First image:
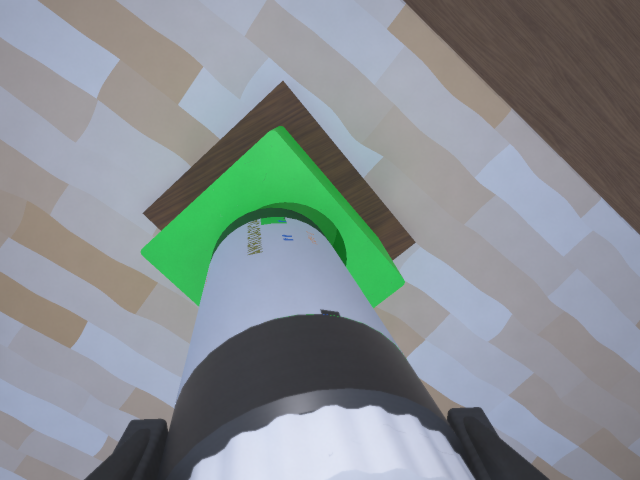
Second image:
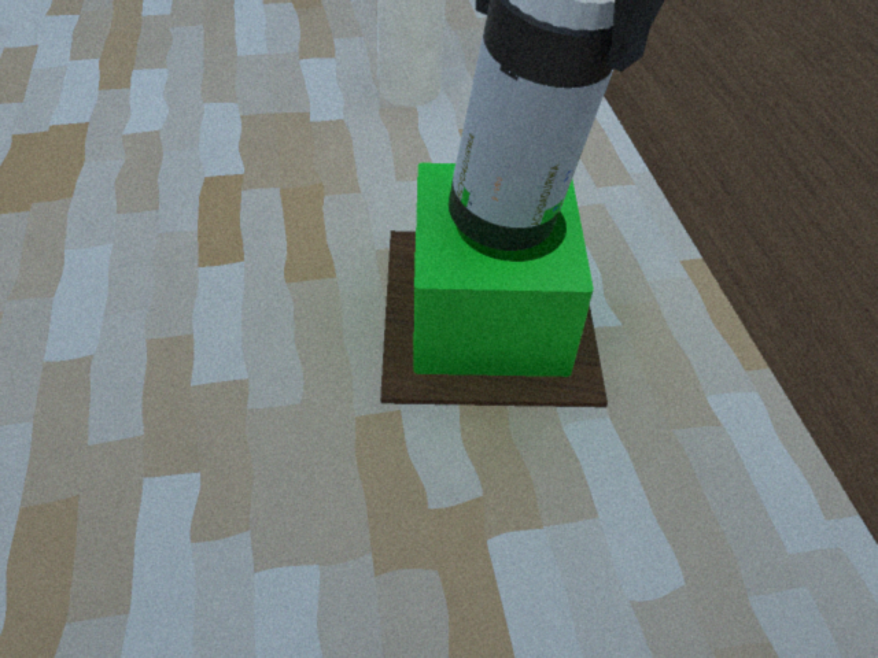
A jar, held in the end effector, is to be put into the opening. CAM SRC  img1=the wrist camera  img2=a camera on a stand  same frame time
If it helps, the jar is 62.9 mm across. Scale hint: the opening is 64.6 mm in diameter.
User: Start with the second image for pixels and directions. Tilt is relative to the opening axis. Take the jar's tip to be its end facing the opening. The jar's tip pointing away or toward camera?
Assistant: away

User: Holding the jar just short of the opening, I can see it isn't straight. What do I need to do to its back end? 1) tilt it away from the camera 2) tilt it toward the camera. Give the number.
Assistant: 1

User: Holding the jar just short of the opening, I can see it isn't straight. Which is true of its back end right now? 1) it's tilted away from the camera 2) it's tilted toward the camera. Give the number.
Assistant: 2

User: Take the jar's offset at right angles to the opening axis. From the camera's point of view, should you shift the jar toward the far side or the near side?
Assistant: The near side

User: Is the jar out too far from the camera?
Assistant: Yes

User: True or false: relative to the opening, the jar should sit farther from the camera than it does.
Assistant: False

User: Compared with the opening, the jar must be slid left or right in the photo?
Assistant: Right

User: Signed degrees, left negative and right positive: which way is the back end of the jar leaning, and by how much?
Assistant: +7°
